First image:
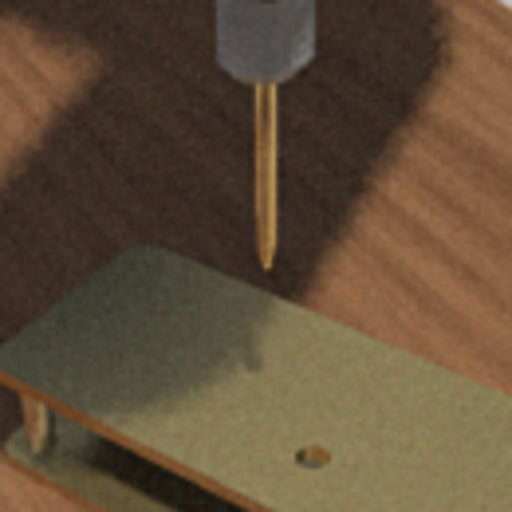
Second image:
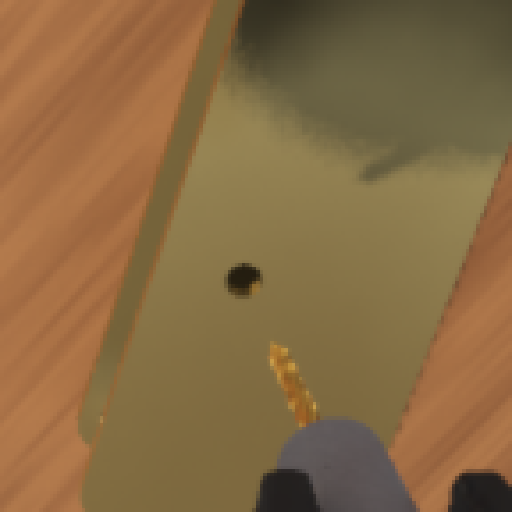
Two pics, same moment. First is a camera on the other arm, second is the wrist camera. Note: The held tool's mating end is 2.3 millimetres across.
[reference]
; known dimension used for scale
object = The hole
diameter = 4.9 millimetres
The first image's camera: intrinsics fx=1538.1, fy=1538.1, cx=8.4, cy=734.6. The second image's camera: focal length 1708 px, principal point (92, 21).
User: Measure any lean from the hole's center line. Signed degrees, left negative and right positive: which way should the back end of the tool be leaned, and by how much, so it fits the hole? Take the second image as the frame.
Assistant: -5°
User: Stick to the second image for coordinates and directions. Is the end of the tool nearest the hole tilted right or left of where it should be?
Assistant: left
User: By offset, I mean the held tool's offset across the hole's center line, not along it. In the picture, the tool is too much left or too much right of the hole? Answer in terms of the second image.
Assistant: Too much right
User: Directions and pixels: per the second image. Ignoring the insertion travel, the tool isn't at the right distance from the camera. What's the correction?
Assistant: Move it farther from the camera.
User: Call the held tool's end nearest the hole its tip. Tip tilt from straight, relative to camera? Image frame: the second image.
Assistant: 3° away from the camera.
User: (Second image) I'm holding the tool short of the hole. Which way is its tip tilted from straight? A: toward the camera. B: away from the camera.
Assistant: B
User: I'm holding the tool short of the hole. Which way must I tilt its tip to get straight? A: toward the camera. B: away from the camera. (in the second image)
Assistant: A
